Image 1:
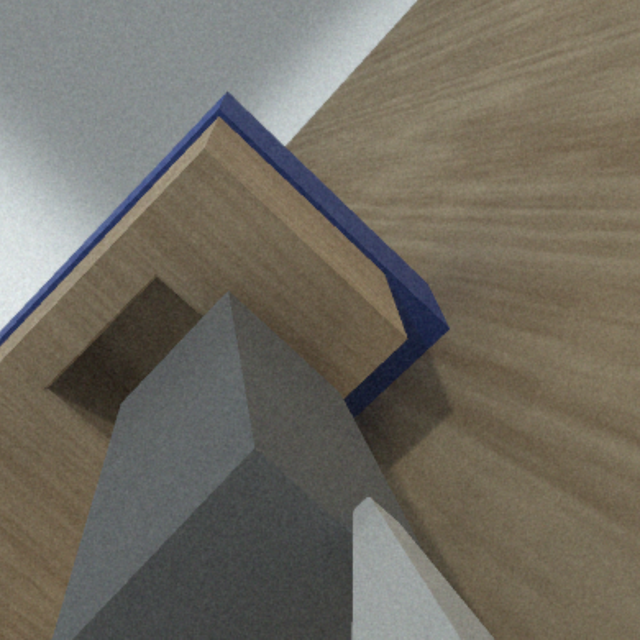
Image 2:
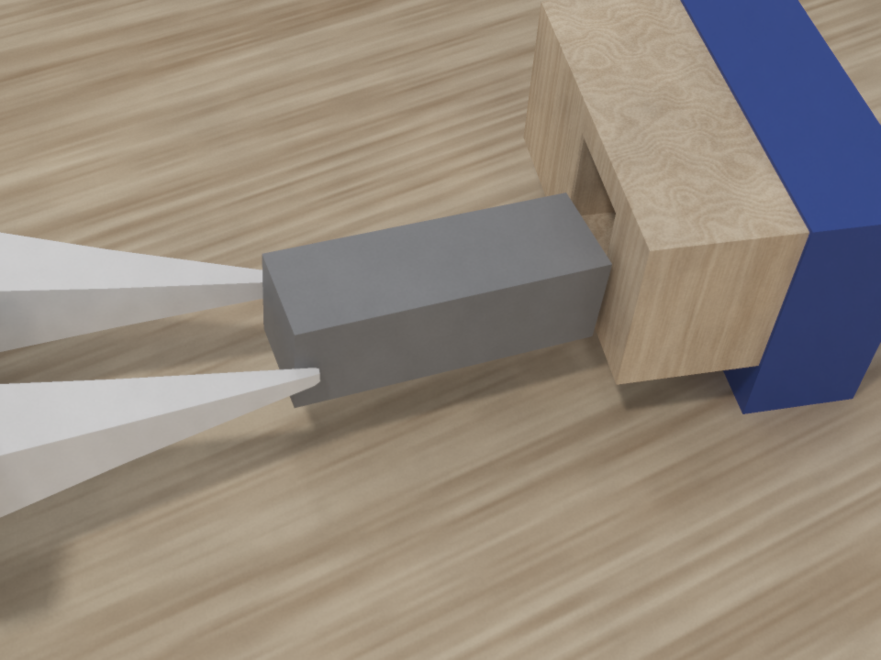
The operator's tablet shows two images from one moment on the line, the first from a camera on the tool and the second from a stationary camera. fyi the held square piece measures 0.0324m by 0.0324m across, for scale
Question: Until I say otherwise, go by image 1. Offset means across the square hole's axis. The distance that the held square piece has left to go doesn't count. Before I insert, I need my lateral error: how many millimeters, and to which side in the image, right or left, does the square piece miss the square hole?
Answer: 14.7 mm, right
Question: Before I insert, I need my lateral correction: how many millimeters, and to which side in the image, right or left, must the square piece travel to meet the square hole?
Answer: 14.7 mm, left
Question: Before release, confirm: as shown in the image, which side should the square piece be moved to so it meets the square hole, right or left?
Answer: Left
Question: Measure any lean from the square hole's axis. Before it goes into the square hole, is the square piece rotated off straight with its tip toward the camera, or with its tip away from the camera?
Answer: It's rotated with its tip away from the camera.
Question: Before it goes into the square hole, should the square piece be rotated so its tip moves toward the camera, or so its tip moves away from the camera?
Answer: It should be rotated so its tip moves toward the camera.
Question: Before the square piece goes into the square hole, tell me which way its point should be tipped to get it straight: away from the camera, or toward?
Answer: Toward
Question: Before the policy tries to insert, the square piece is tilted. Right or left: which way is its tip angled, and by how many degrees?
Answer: Left, 3 degrees
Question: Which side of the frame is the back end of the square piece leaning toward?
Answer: Right
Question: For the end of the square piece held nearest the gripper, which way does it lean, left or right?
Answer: right
